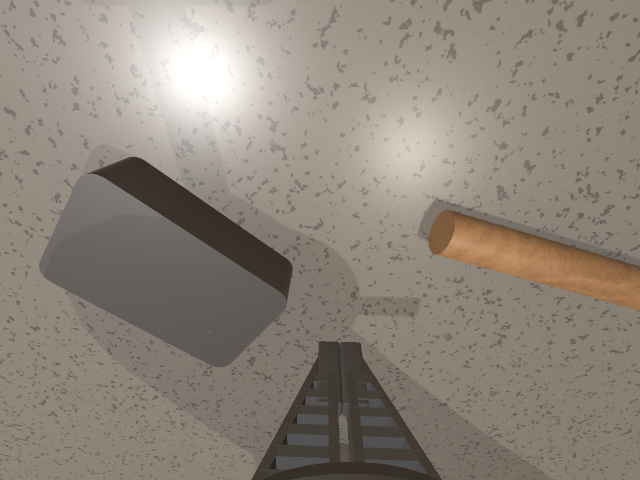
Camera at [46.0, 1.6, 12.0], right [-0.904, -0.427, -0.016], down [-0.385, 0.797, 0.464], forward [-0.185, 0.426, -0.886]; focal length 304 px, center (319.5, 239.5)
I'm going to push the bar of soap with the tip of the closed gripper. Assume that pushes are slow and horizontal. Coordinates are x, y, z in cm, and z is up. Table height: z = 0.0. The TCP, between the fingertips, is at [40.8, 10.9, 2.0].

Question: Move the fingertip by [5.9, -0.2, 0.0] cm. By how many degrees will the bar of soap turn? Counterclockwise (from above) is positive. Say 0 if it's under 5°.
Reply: 0
